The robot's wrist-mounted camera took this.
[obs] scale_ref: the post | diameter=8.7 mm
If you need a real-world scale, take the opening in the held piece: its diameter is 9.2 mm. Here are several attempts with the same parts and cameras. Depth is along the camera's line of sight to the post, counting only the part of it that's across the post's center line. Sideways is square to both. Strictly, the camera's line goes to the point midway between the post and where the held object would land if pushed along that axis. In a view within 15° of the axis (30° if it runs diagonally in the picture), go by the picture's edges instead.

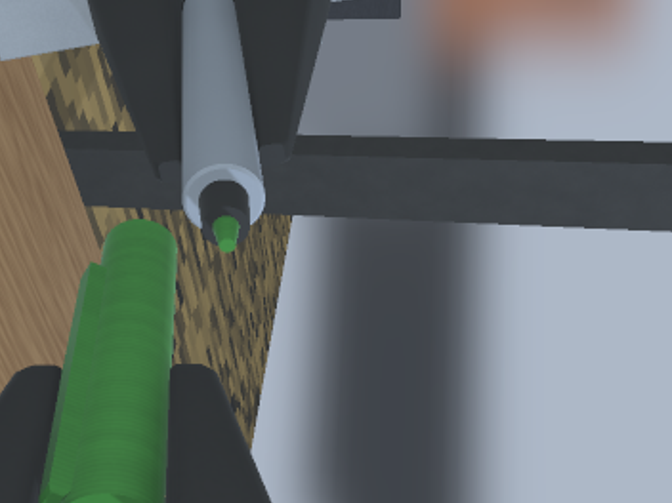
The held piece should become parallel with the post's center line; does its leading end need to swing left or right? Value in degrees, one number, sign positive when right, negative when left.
-1.2
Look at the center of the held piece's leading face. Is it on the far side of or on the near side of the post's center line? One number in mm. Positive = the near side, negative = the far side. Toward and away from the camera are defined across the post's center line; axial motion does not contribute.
0.2
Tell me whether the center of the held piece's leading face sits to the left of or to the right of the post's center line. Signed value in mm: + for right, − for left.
-13.5
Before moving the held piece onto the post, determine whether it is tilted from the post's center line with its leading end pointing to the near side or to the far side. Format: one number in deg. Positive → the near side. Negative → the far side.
1.0
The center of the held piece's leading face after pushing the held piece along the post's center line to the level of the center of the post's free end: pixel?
[140, 245]
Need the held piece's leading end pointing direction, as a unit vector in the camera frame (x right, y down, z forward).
[0.00, -0.50, 0.87]

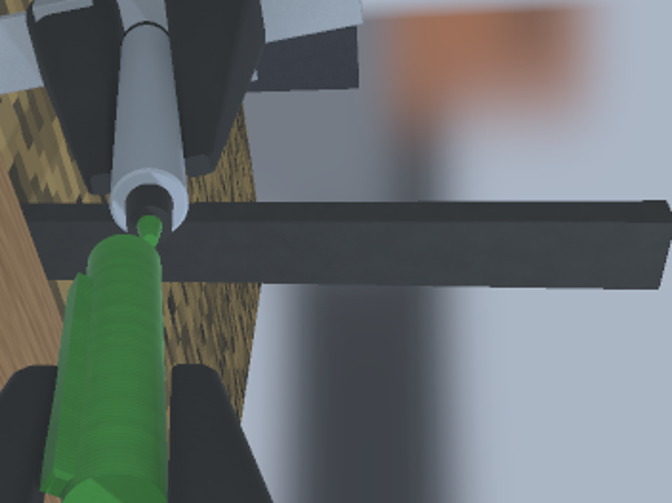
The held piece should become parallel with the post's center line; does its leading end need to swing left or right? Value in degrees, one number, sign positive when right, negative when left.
0.0
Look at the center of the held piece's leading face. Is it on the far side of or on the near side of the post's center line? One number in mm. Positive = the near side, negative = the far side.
0.0
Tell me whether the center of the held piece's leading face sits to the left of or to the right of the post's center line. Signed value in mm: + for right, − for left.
-4.0
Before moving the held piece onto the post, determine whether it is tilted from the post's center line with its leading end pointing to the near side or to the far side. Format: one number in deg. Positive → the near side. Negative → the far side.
0.0
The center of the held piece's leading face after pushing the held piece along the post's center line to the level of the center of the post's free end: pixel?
[125, 241]
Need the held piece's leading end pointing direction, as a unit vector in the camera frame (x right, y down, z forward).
[-0.06, -0.40, 0.91]

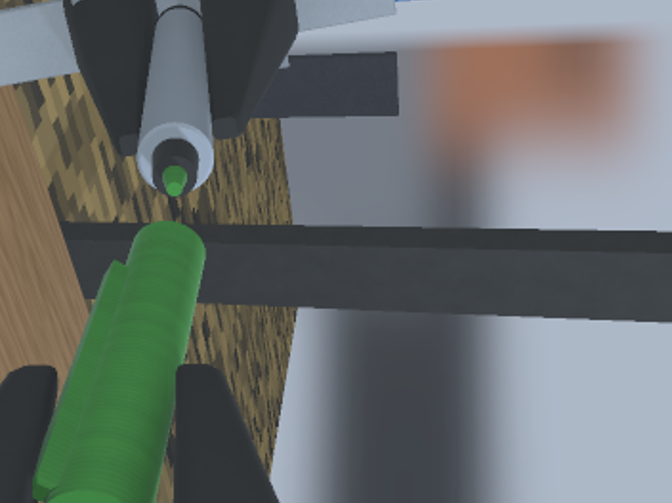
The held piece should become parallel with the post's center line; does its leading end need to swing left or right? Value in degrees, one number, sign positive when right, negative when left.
-7.7
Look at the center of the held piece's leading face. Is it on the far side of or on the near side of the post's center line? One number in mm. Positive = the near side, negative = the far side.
-4.1
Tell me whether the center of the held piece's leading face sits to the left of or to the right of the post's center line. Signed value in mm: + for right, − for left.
-0.4
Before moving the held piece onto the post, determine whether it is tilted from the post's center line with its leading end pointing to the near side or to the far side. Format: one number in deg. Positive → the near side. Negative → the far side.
7.9
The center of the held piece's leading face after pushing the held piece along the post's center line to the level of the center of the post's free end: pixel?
[170, 211]
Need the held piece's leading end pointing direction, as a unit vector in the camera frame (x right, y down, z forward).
[0.13, -0.49, 0.86]

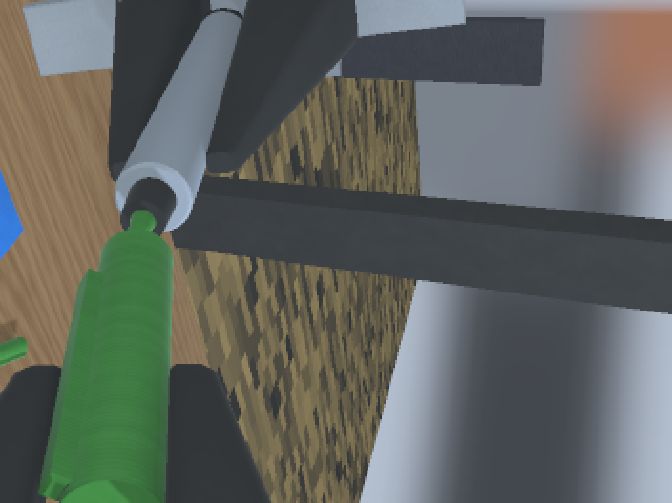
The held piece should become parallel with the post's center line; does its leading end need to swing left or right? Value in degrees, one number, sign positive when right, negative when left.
9.1
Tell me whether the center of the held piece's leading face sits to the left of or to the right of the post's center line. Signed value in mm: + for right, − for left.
1.5
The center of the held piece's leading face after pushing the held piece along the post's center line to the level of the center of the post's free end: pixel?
[144, 240]
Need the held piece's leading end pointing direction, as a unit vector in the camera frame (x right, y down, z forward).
[-0.01, -0.43, 0.90]

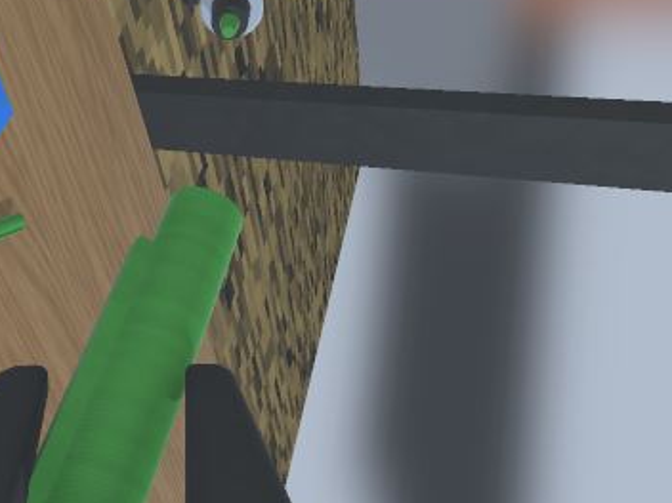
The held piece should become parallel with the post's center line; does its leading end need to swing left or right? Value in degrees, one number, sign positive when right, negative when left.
-11.7
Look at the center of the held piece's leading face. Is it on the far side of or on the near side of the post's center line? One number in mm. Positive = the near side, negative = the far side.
-2.5
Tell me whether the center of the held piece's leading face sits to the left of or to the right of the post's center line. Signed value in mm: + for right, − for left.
-0.3
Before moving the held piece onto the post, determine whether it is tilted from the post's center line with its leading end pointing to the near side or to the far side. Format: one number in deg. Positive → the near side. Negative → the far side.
17.0
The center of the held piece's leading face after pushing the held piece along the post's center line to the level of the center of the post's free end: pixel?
[225, 43]
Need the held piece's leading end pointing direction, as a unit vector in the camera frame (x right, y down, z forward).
[0.30, -0.71, 0.64]

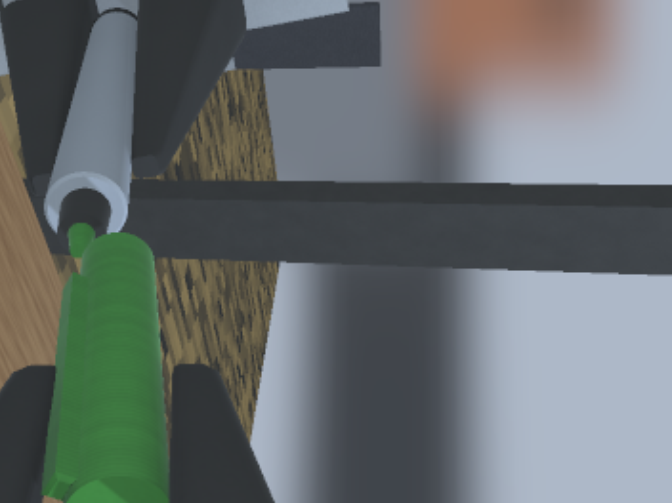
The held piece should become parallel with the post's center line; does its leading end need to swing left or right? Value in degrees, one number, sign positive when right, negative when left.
3.0
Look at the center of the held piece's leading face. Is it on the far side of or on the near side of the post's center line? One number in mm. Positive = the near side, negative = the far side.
-0.9
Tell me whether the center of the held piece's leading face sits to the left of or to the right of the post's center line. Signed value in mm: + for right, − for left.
6.3
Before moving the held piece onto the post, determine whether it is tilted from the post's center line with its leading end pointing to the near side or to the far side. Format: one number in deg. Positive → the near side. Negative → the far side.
-1.3
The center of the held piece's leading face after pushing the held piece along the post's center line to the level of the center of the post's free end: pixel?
[117, 261]
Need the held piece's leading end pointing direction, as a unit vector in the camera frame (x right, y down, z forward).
[-0.09, -0.42, 0.91]

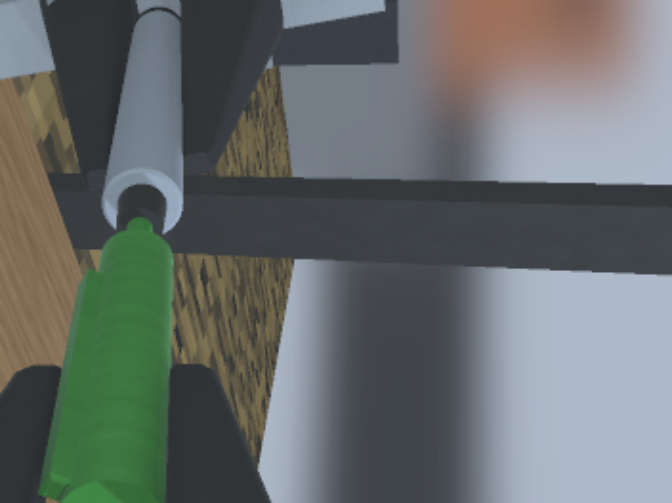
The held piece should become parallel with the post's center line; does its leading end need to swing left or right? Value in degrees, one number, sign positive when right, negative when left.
0.0
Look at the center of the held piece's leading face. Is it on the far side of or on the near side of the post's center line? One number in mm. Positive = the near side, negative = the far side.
0.0
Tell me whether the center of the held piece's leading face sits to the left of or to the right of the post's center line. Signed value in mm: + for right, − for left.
0.0
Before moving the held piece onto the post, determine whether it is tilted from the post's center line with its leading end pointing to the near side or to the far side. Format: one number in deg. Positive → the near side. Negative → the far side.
0.0
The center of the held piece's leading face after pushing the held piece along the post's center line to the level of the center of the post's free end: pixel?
[138, 245]
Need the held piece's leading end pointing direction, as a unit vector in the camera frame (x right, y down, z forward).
[-0.01, -0.43, 0.90]

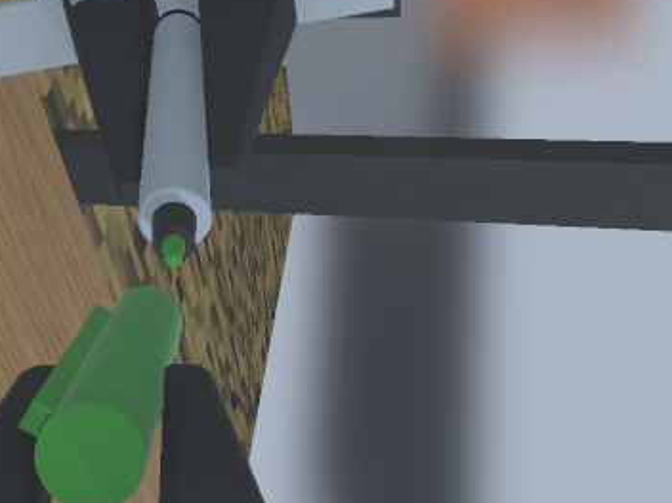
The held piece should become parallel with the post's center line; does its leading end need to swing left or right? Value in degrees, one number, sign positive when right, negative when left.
-5.1
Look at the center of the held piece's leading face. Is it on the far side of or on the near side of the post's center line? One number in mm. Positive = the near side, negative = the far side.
0.7
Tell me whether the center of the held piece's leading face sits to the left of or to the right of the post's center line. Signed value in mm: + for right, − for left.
-4.0
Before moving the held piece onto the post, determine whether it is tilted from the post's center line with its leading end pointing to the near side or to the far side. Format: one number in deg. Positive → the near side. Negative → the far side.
-23.9
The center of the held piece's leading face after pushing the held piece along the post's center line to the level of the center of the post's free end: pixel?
[150, 257]
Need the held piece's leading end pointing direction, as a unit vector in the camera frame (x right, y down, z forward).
[0.05, -0.09, 0.99]
